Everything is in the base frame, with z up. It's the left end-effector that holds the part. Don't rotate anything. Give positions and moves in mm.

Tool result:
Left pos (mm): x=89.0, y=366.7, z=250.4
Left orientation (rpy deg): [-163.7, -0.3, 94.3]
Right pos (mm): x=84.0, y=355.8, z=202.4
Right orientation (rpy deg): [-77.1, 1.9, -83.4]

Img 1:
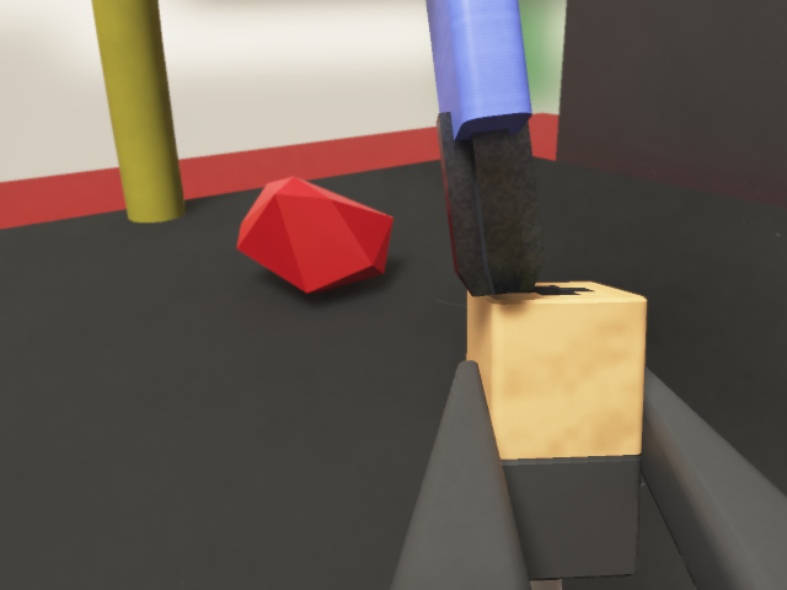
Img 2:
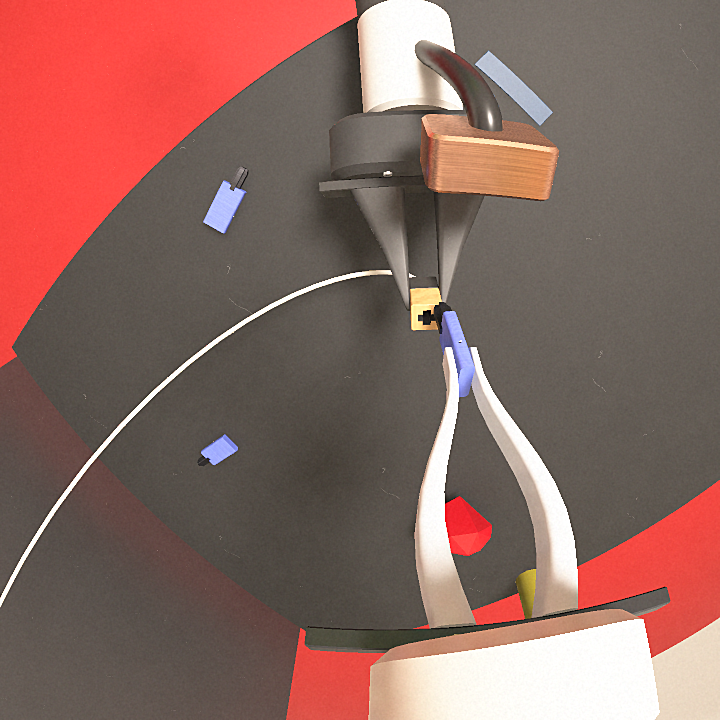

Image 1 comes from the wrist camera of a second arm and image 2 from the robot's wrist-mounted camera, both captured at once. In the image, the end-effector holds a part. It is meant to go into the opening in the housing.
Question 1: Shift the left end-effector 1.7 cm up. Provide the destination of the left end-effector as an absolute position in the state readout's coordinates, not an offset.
x=89.0, y=366.7, z=267.4
